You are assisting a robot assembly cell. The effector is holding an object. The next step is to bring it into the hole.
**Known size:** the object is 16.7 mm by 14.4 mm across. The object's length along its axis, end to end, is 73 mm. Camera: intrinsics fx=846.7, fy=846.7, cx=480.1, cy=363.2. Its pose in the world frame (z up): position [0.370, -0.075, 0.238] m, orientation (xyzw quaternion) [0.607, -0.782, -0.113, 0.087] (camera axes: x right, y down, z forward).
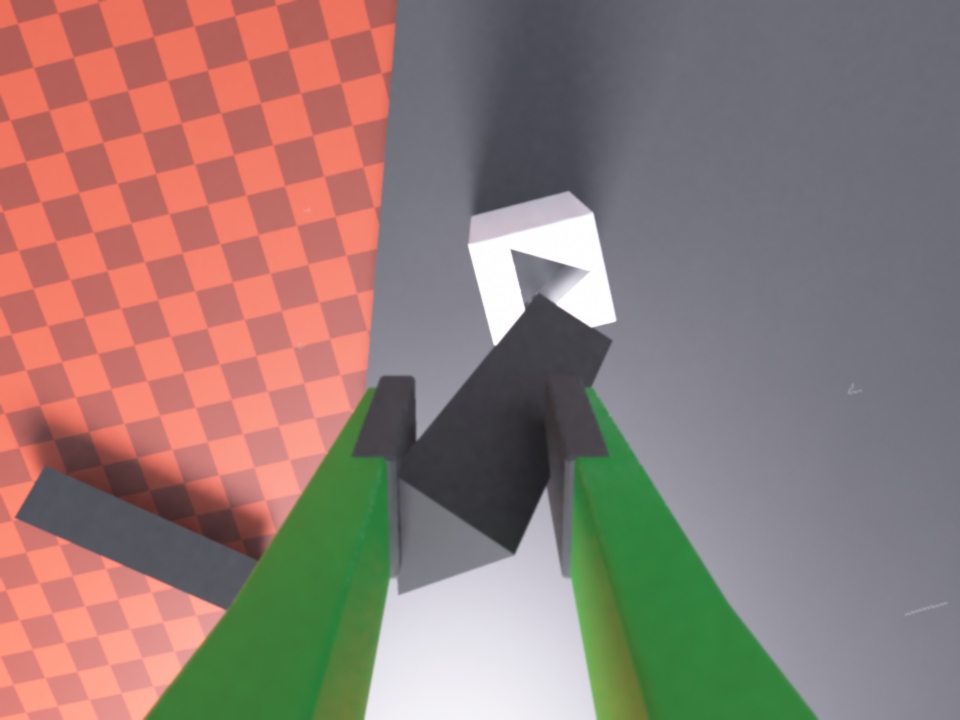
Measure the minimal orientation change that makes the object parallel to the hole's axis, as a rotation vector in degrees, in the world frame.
[17, 1, 0]
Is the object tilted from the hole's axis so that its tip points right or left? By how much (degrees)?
Right, 17°
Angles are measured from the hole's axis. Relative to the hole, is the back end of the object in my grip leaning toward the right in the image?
No
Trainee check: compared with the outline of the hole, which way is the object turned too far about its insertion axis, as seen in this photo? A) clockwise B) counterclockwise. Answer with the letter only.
A
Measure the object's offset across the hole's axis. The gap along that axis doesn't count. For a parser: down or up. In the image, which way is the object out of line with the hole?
down
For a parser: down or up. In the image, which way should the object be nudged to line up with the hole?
up
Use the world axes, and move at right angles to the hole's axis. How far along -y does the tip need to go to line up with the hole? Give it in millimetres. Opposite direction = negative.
-0.6
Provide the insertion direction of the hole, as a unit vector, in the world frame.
[0.00, 0.00, -1.00]
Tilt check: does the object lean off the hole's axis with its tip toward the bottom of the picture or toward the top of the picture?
Up
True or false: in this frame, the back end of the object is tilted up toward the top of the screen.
False
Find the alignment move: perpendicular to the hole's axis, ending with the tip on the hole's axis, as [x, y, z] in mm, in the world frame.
[5.0, 0.6, 0.0]
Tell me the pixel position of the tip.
(562, 335)
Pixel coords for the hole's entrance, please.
(543, 283)
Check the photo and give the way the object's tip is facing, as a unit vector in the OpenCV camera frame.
[0.29, -0.35, 0.89]
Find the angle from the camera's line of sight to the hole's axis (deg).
12°
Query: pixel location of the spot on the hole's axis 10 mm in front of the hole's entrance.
(546, 292)
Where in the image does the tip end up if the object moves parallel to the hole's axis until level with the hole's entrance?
(551, 304)
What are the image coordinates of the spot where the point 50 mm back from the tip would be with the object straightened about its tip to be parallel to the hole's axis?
(596, 429)
